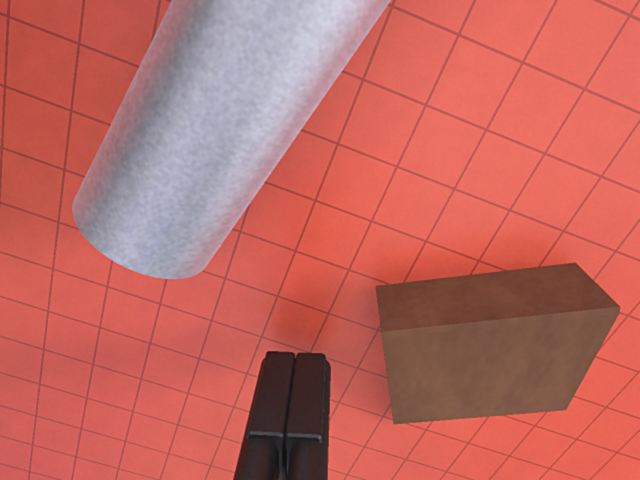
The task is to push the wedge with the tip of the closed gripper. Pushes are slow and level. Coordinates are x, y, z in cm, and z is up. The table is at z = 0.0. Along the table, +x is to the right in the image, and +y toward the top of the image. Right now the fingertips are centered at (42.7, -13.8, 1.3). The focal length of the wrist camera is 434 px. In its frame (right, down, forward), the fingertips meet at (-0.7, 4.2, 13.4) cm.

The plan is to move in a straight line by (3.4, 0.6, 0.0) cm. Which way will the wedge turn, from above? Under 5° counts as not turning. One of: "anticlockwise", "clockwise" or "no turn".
no turn

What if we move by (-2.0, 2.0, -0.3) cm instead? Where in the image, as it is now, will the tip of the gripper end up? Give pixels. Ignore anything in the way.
(227, 316)

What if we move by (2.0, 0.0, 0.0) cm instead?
(361, 377)
